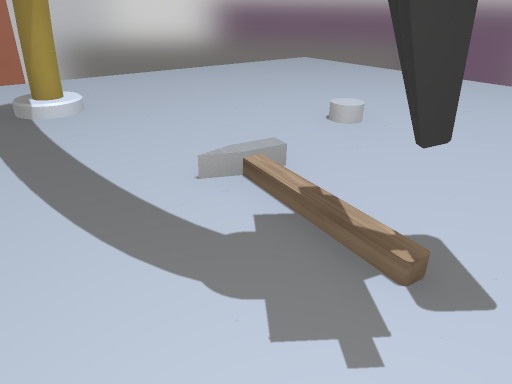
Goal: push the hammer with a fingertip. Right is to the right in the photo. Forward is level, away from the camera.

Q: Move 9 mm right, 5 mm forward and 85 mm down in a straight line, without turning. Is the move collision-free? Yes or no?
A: No
